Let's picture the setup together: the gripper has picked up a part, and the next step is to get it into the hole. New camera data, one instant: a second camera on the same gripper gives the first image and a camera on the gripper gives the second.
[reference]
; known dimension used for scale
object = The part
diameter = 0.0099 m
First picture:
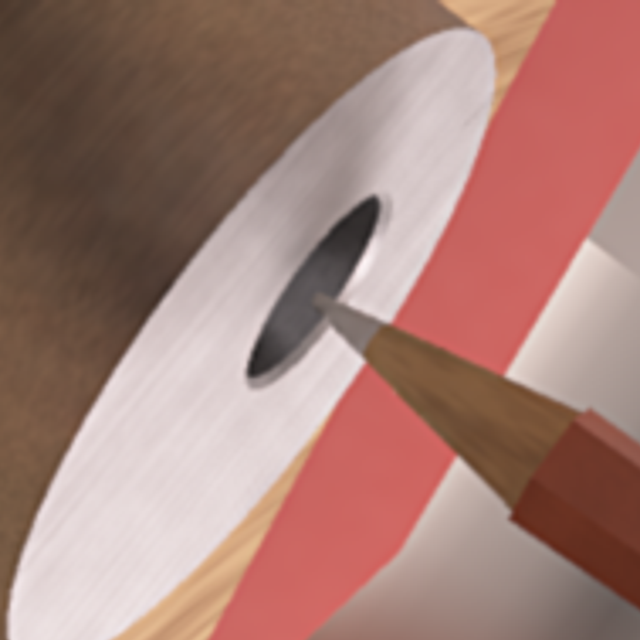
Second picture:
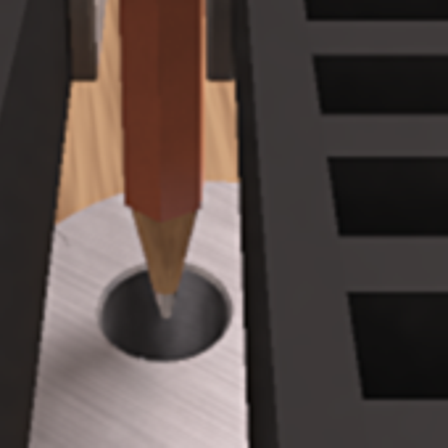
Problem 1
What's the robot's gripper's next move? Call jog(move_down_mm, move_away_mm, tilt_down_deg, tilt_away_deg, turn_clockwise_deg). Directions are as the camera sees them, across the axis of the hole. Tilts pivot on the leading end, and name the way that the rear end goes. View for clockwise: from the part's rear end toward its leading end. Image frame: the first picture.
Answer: jog(-0.6, 0.9, 0, 0, 0)
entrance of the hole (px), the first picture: (320, 292)
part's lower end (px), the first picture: (314, 298)
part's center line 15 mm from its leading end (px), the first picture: (511, 436)
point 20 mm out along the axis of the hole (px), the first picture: (577, 473)
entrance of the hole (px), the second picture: (164, 309)
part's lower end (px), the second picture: (166, 315)
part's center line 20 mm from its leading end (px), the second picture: (164, 178)
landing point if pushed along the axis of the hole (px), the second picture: (166, 316)
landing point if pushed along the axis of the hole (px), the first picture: (312, 297)
